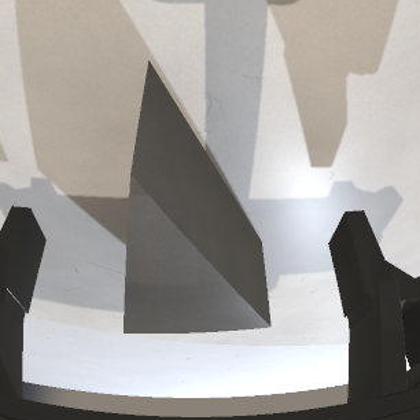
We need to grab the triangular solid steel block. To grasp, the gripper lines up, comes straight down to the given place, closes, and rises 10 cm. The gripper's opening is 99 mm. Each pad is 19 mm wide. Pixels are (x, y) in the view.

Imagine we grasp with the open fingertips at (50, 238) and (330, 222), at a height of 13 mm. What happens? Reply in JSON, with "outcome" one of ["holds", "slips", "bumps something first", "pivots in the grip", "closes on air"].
{"outcome": "holds"}
